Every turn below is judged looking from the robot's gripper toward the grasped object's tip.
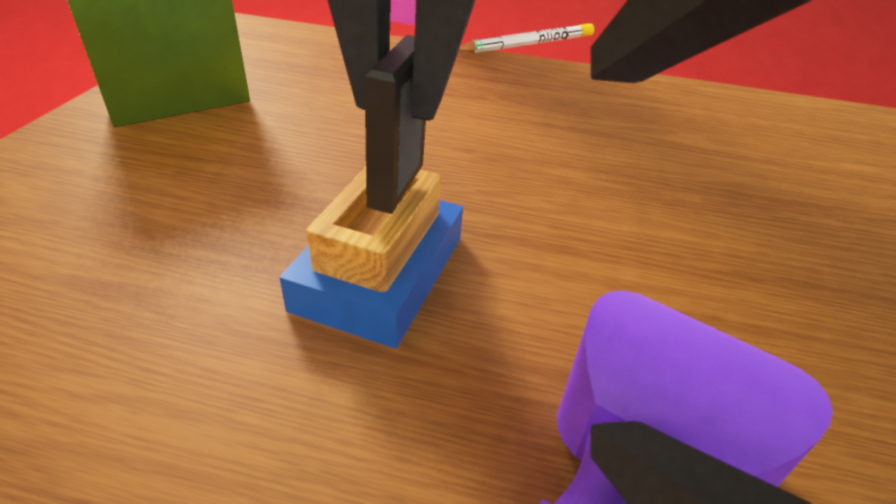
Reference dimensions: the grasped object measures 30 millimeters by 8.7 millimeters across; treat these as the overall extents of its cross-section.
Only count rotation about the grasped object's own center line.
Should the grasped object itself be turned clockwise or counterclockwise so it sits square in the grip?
Counterclockwise
